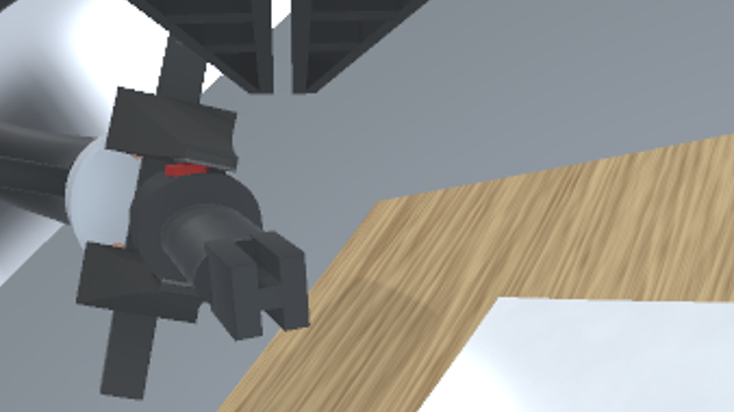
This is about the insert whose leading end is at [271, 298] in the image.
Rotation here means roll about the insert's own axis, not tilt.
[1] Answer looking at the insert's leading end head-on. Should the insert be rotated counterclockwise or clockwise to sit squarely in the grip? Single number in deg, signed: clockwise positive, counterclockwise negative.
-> 19
